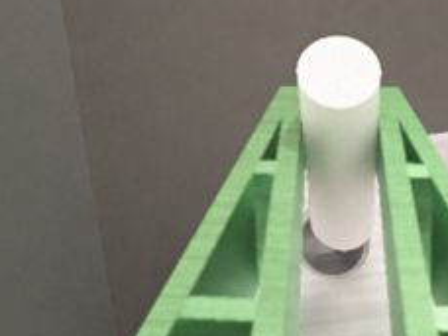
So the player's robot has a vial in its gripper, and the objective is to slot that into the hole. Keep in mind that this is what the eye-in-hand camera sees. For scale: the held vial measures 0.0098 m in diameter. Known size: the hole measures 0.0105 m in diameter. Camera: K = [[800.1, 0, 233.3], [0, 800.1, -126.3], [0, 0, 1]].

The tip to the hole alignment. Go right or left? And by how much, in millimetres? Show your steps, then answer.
Tip at [341, 220], hole at [331, 238]
Gap along the axis ≈ 7.2 mm
Pushed straight in, it lands at [342, 240]
Its miss has a component of 10.5 px right
Scale that way ≈ 6.27 px/mm
Offset = 10.5 / 6.27 = 1.7 mm
=> 1.7 mm left

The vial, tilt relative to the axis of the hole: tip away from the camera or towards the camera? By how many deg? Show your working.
If it were straight, the vial would be seen about 24° from end-on
It's seen about 24° from end-on
Its rear end leans 24 - 24 = 0°
=> 0°

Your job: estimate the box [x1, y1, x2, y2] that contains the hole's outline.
[299, 206, 364, 272]

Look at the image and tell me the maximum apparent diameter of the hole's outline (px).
67

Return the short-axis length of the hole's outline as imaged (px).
64

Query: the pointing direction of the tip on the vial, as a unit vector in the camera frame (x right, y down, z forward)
[0.10, 0.74, 0.67]

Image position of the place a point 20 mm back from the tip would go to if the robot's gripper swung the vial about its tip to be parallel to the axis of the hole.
[341, 156]

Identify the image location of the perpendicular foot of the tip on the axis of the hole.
[331, 219]
